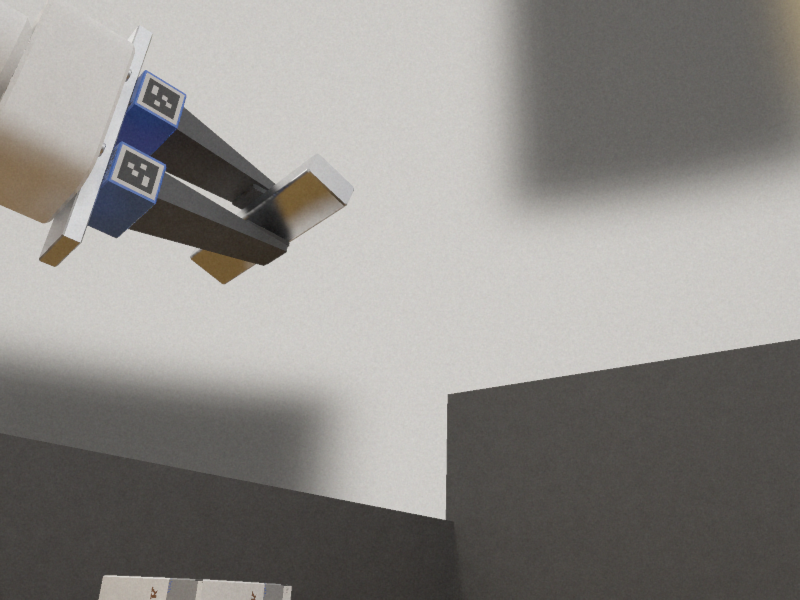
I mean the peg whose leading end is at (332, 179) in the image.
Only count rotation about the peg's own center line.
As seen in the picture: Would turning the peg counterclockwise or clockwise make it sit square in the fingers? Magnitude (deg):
16° counterclockwise
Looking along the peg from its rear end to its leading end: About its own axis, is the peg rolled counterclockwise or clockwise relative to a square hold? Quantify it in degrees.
16° counterclockwise
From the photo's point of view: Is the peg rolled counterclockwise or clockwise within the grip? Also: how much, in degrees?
16° clockwise
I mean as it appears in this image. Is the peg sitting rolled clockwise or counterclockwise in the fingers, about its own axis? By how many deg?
16° clockwise
